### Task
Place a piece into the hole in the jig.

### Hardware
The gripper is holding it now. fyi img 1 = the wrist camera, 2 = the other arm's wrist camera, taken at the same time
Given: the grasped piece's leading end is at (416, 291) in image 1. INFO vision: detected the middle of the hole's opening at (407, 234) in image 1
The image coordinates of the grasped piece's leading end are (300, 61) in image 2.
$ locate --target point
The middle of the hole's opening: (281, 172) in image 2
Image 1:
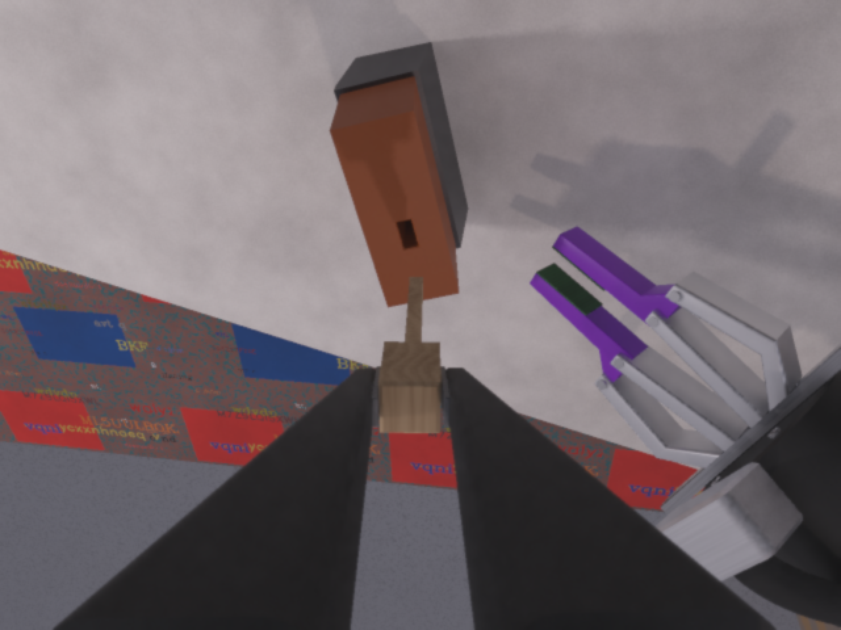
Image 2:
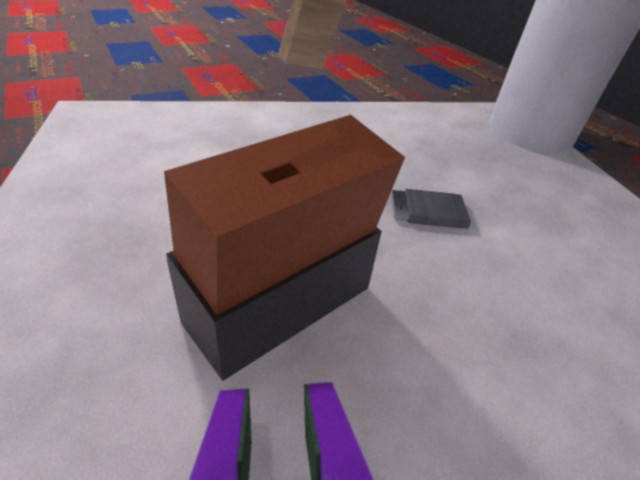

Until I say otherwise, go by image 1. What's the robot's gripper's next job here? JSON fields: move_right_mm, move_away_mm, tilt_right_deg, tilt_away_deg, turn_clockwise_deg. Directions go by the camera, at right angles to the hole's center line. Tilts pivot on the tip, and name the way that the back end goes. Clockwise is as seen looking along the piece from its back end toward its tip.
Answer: {"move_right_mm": -3.7, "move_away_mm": -0.7, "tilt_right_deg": 1, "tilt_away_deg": 10, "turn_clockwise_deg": -14}
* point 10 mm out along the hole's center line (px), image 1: (407, 247)
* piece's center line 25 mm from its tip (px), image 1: (414, 322)
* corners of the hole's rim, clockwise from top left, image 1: (396, 222), (411, 219), (418, 246), (404, 249)
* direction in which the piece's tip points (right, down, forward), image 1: [0.02, -0.43, 0.90]
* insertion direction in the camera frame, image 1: [0.00, -0.59, 0.81]
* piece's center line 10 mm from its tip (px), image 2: (313, 22)
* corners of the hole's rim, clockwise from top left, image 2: (260, 172), (290, 161), (301, 172), (270, 183)
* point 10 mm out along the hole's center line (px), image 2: (284, 148)
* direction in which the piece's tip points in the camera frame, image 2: [-0.33, 0.70, 0.63]
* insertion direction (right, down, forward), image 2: [-0.18, 0.66, 0.73]
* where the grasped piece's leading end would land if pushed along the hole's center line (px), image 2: (283, 179)
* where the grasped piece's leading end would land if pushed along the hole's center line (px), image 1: (416, 236)
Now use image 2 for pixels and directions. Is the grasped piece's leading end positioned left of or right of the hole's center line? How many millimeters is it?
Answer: 1.0 mm right
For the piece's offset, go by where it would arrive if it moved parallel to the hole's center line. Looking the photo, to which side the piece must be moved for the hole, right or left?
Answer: Left
